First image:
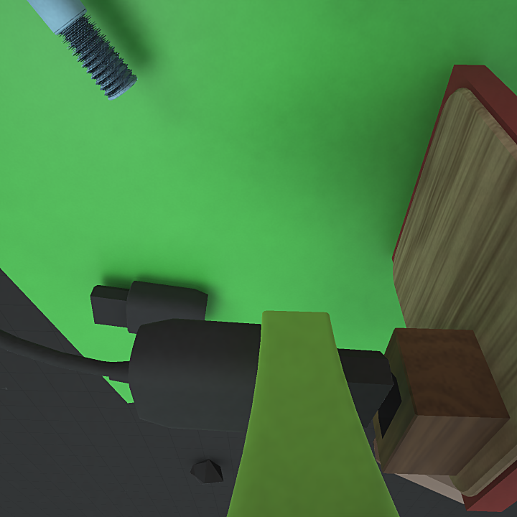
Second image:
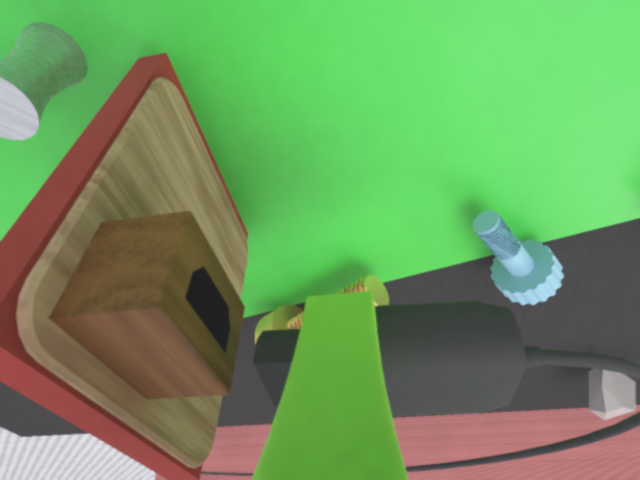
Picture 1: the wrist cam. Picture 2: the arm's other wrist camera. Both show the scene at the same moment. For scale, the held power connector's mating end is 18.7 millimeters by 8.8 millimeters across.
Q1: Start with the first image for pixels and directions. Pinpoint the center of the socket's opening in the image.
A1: (387, 402)
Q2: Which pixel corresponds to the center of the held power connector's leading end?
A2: (376, 387)
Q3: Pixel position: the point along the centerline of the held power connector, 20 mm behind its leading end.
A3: (278, 381)
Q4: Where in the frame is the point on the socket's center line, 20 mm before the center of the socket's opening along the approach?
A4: (303, 400)
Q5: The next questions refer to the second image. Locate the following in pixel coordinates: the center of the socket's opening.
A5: (212, 307)
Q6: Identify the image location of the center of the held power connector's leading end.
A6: (266, 366)
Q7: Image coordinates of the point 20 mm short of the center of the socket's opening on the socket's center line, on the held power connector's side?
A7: (315, 297)
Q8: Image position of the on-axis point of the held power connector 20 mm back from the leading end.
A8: (364, 362)
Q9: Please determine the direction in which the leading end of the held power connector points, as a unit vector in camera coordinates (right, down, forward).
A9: [-0.99, 0.07, 0.11]
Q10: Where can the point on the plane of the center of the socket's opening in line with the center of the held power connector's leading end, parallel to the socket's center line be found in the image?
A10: (235, 368)
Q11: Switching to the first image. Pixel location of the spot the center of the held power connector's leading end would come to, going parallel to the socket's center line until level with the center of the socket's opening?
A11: (409, 388)
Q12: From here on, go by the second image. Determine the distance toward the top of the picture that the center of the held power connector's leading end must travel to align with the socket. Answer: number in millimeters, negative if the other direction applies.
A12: +12.2
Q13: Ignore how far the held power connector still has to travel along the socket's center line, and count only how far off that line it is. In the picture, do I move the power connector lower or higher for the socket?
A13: Move it higher in the picture.
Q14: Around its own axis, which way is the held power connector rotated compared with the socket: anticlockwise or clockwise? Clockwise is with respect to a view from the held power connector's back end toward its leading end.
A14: clockwise
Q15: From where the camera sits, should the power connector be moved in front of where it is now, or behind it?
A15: in front
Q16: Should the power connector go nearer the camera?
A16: Yes
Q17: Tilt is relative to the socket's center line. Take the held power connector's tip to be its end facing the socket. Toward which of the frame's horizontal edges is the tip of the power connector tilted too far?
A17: Toward the top edge
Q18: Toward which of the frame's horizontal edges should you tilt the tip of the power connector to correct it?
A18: Toward the bottom edge
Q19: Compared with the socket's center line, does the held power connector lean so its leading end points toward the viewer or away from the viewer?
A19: toward
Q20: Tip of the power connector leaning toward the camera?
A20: Yes
